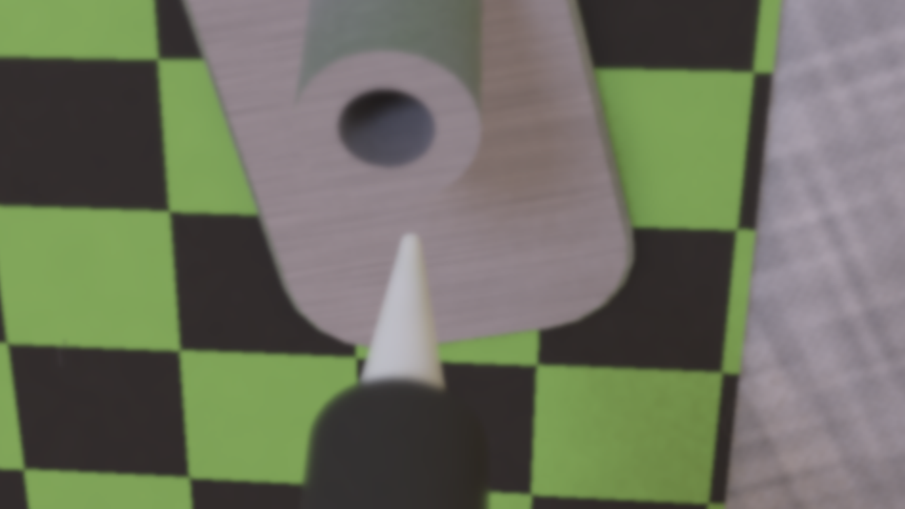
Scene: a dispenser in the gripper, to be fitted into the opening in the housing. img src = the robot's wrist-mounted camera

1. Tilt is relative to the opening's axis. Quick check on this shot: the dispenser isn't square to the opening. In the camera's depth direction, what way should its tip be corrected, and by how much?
Toward the camera, 8°
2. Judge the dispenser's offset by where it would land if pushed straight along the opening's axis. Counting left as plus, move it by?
3 mm
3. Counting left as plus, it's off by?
-3 mm
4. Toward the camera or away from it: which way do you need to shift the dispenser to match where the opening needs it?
Away
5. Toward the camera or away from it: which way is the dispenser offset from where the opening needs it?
Toward
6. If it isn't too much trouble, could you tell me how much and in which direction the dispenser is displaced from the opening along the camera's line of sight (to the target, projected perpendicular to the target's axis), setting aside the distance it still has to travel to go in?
1 mm toward the camera
